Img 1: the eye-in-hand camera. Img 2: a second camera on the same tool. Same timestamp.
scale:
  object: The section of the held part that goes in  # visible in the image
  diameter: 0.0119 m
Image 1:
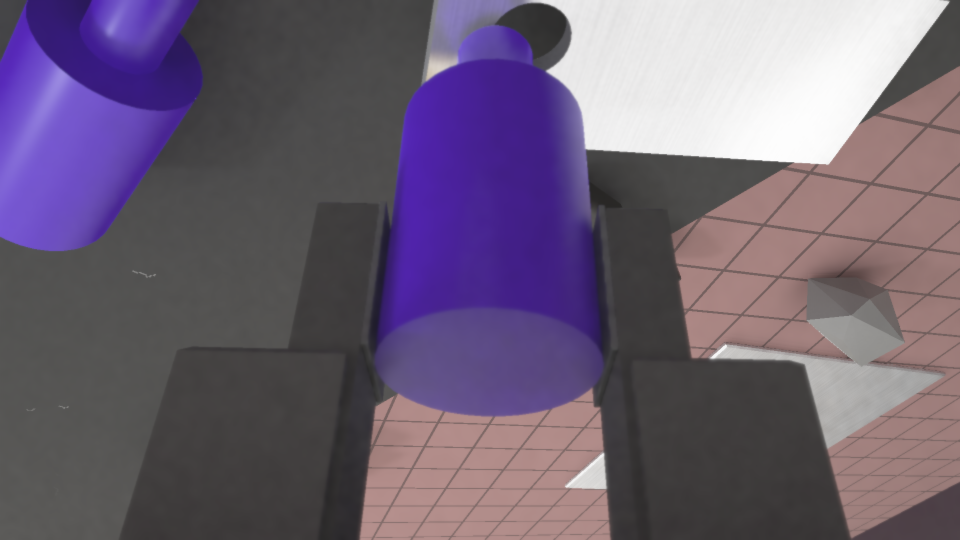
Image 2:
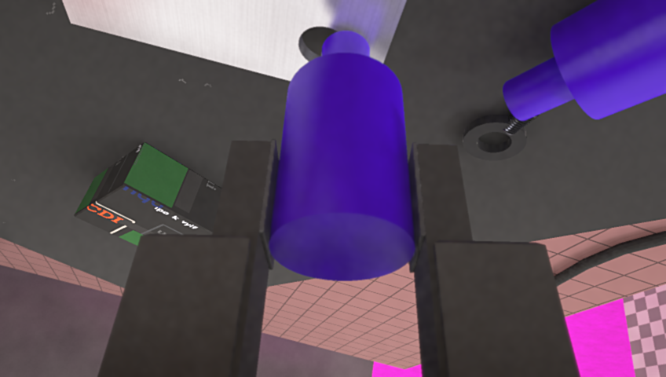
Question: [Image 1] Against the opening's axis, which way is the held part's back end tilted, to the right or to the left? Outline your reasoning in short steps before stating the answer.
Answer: Leading end at [495, 55]
50 mm back along its center line: [489, 324]
If it were straight, that would be at [553, 310]
The difference has a component of 65.8 px to the left
At about 8.47 px/mm, that's 65.8 / 8.47 = 7.8 mm
Its back end leans asin(7.8 / 50) = 9° that way, so its leading end points to the right
Answer: Left
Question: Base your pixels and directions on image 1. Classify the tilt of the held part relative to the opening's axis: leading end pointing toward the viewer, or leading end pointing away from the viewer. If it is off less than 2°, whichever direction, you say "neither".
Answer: neither
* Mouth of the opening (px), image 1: [530, 40]
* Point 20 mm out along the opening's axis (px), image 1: [553, 122]
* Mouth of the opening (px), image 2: [324, 48]
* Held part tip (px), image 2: [345, 49]
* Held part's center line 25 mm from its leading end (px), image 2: [344, 123]
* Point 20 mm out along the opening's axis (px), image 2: [307, 106]
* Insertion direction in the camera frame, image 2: [0.17, -0.83, 0.53]
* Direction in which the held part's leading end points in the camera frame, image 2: [0.03, -0.81, 0.58]
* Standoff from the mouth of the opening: 1.3 mm
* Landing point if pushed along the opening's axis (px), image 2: [346, 46]
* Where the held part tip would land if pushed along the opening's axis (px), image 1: [494, 51]
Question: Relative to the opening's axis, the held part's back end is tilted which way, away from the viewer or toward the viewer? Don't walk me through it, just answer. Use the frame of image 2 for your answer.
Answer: Toward
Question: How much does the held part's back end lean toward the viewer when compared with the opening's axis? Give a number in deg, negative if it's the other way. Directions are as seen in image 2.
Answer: 5
